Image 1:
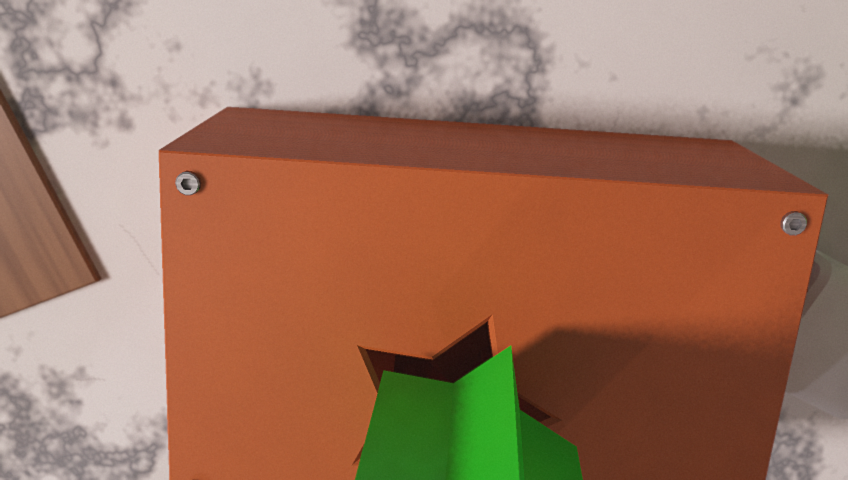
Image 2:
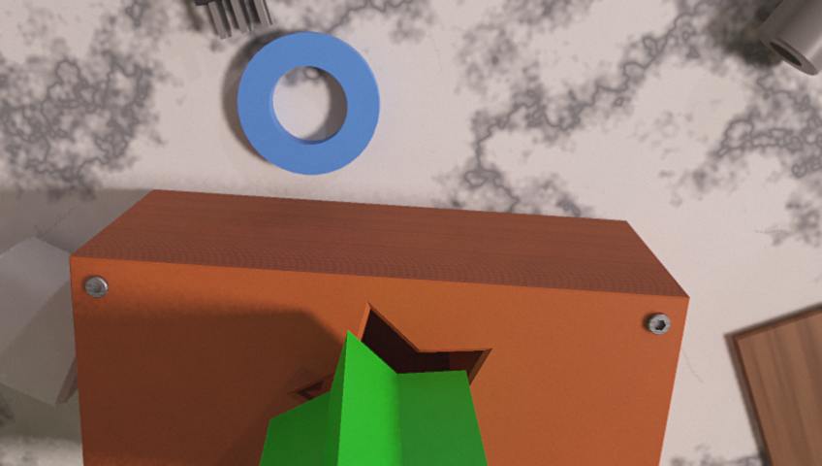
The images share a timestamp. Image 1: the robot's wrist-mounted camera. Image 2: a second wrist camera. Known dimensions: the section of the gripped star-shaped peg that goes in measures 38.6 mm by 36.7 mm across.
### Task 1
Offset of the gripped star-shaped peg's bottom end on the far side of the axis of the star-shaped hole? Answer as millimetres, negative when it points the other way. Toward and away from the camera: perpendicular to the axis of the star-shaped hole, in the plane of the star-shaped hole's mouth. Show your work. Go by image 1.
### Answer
Image 1: tip at (467, 432), star-shaped hole at (447, 412)
Image 2: tip at (376, 419), star-shaped hole at (396, 401)
Let g be the gap along the axis, d the offset away from image 1's camera, and s the offset to the right in image 1
s ≈ 3.8 mm
In image 1 it looks 3.7 mm out along the axis: 0.49 g + 0.87 d - 0.02 s = 3.7
In image 2 it looks 3.7 mm out along the axis: 0.5 g - 0.86 d + 0.1 s = 3.7
Solving: g = 7.2 mm, d = 0.3 mm
=> 0.3

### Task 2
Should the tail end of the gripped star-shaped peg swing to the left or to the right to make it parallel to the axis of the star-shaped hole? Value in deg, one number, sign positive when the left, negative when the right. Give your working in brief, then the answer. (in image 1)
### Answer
Tip at (467, 432)
10 mm back along its center line: (466, 462)
If it were straight, that would be at (469, 462)
The difference has a component of 3.4 px to the left
At about 5.66 px/mm, that's 3.4 / 5.66 = 0.6 mm
Its tail end leans asin(0.6 / 10) = 3° that way, so its tip points to the right
=> -3
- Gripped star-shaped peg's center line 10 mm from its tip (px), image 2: (376, 448)
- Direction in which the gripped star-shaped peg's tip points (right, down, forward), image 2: [-0.04, -0.30, 0.95]
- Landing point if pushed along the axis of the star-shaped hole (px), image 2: (378, 401)
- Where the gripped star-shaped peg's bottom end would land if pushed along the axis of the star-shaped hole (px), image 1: (466, 413)
